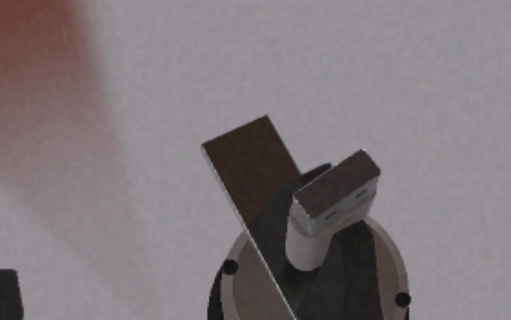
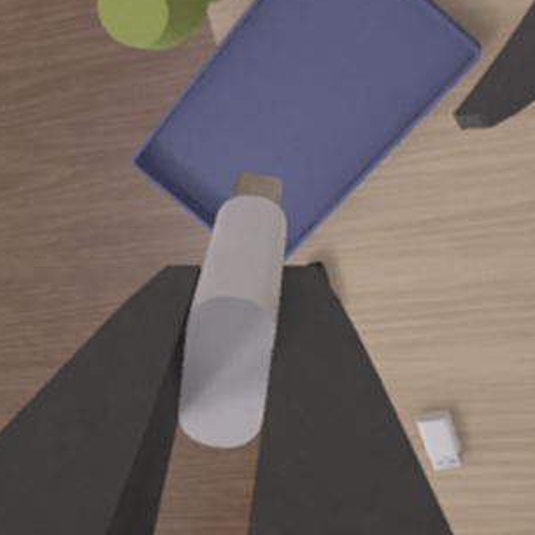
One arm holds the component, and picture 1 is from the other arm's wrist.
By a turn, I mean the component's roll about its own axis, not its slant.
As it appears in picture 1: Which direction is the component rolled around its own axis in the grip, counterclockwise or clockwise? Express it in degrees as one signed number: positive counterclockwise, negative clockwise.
9
